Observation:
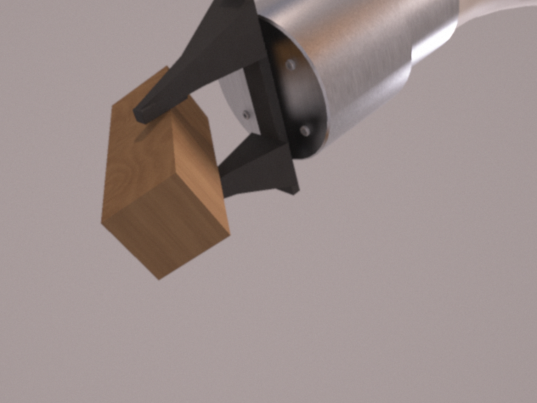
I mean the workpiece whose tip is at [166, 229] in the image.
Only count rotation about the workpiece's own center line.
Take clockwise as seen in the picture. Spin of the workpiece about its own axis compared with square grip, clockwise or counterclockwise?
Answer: Counterclockwise
